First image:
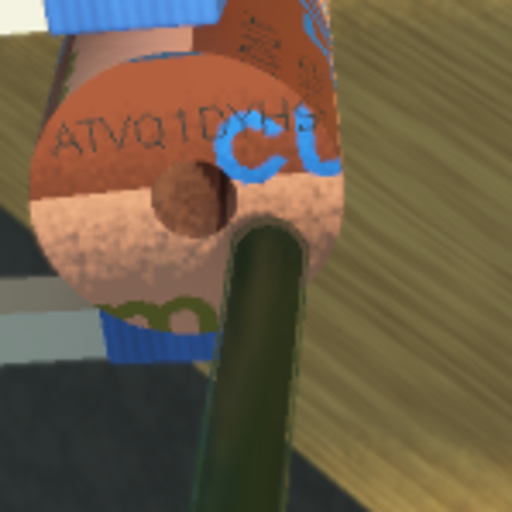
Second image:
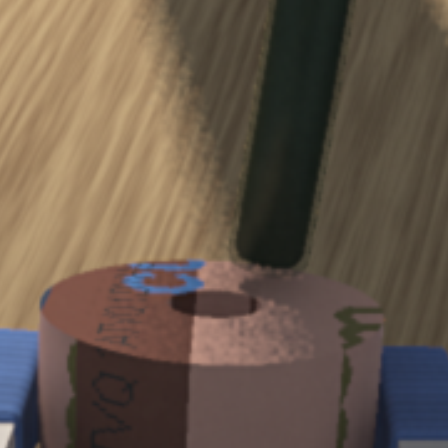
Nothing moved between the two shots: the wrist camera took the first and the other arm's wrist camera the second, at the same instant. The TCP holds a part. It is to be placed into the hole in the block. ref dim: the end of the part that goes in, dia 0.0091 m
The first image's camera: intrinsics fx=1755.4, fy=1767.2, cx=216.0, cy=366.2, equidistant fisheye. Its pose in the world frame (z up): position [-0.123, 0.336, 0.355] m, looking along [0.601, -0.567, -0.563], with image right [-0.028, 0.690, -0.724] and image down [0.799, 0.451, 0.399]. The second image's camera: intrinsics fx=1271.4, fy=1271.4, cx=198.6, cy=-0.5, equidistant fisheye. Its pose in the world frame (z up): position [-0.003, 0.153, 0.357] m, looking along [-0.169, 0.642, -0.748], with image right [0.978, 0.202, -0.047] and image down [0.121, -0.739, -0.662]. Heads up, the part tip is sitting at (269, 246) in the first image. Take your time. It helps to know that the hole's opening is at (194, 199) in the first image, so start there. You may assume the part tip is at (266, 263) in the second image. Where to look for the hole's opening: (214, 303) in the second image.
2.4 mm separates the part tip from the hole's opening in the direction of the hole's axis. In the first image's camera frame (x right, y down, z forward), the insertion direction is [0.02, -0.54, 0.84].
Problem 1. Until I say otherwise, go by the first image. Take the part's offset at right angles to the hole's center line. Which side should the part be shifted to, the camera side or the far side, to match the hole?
The camera side, 4.3 mm.

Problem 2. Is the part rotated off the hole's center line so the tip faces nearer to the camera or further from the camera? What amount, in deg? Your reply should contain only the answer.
7° nearer

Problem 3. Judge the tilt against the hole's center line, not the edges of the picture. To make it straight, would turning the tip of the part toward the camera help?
No

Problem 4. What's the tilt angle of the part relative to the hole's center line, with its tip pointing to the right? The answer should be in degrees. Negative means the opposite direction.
4

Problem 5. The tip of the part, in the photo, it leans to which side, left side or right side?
right

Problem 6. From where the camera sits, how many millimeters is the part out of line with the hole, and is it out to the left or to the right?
8.7 mm, to the right

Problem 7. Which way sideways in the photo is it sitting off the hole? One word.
right
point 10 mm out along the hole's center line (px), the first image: (191, 242)
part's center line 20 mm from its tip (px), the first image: (255, 360)
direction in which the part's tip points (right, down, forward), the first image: [0.10, -0.64, 0.76]
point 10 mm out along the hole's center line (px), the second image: (218, 211)
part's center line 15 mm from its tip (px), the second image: (289, 134)
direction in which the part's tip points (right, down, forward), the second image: [-0.15, 0.98, 0.15]
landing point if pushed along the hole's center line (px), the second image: (265, 284)
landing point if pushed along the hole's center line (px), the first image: (269, 236)
